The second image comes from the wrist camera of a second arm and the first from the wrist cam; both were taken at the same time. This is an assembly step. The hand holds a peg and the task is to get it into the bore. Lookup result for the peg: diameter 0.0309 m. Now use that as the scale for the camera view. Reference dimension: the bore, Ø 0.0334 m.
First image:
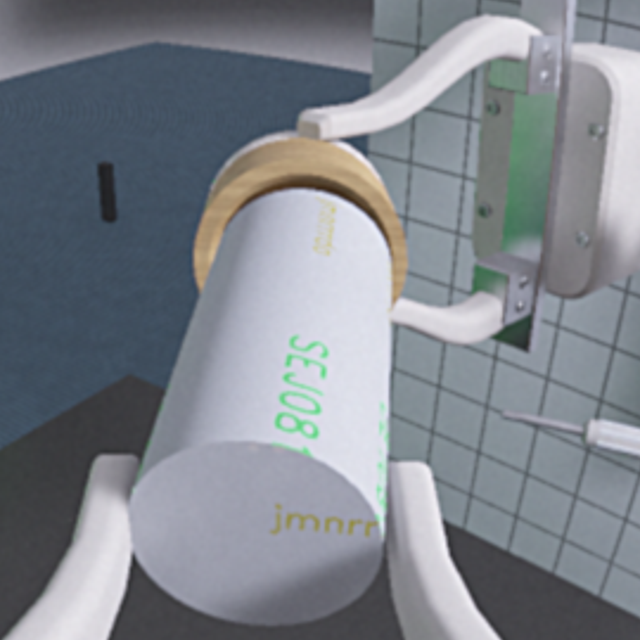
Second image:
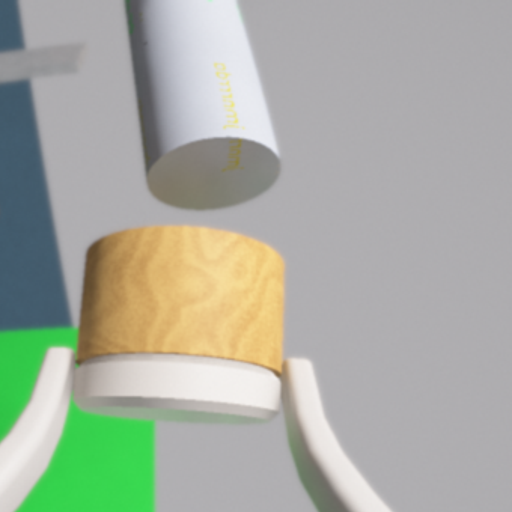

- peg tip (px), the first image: (303, 269)
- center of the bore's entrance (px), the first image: (301, 262)
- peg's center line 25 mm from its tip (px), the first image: (289, 346)
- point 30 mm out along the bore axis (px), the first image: (304, 316)
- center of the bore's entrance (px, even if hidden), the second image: (184, 263)
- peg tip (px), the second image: (214, 176)
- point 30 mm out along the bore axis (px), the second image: (191, 144)
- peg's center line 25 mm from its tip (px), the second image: (198, 96)
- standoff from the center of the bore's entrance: 21.7 mm
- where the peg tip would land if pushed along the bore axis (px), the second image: (210, 265)
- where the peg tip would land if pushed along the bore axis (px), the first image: (300, 235)

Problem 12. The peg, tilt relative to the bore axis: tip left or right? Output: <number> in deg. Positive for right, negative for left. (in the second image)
10

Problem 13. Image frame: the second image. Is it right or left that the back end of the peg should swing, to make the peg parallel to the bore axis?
right

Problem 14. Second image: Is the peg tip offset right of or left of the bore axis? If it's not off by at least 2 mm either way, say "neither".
right

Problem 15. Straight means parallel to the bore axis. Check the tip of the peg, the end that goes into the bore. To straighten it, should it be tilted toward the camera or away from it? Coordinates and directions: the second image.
Away from it

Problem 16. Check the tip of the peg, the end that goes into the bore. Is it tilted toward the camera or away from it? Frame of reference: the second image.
Toward the camera

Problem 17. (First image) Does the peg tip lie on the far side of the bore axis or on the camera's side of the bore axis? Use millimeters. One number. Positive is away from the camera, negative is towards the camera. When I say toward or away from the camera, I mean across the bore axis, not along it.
-5.6

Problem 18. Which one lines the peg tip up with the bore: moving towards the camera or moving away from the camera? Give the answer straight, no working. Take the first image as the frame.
away
